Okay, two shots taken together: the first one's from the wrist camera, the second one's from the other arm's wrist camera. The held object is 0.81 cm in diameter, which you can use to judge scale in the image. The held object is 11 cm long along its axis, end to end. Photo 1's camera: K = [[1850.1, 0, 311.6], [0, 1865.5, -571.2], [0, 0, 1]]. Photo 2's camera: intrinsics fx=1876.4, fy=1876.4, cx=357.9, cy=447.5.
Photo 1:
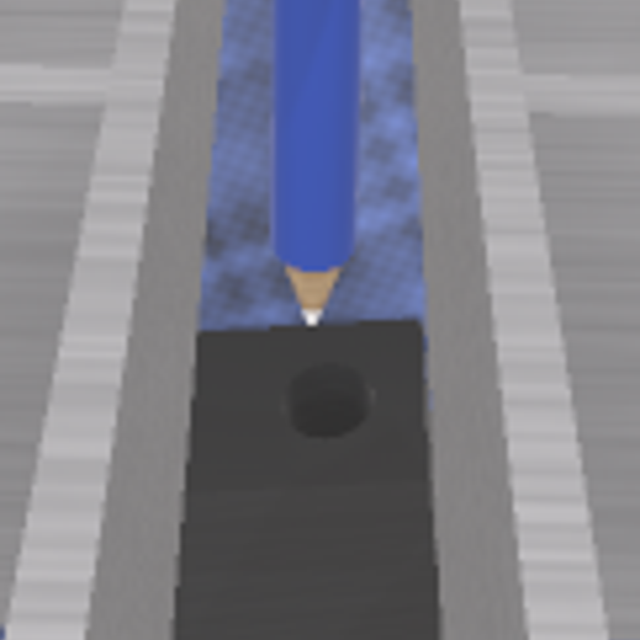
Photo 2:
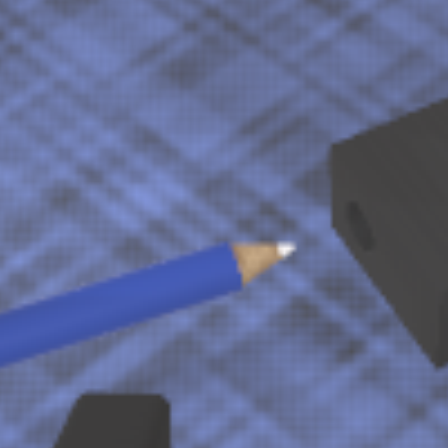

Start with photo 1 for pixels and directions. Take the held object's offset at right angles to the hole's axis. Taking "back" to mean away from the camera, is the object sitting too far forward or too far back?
too far forward
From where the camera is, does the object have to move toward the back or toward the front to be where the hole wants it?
back
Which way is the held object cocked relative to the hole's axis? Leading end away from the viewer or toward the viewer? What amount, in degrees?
1° away
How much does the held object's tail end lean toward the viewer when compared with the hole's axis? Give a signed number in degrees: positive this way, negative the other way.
1
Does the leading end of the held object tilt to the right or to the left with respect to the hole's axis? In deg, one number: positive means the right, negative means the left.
-6
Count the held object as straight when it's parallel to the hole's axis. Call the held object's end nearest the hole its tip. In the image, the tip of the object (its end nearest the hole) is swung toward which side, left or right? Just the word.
left
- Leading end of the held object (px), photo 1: (312, 322)
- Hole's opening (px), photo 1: (327, 400)
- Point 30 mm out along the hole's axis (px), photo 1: (299, 150)
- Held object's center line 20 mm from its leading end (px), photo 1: (315, 151)
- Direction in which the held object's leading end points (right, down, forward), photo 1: [-0.01, 0.94, 0.35]
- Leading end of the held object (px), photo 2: (293, 247)
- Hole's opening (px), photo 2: (359, 226)
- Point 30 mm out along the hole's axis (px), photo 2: (189, 298)
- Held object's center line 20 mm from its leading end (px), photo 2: (171, 285)
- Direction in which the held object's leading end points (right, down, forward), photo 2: [0.92, -0.32, 0.23]
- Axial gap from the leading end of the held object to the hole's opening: 12 mm
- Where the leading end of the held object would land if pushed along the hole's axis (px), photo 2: (361, 218)
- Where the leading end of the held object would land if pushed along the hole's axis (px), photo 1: (323, 419)
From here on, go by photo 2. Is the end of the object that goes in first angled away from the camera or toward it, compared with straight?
toward
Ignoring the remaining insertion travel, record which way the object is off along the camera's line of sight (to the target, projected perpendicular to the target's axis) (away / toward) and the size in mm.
Toward, 2 mm
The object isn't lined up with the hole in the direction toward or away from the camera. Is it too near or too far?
Too near
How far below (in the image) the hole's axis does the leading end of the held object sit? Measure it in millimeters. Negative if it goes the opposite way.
-1
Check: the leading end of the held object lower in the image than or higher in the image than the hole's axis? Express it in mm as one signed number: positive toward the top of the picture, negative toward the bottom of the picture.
1
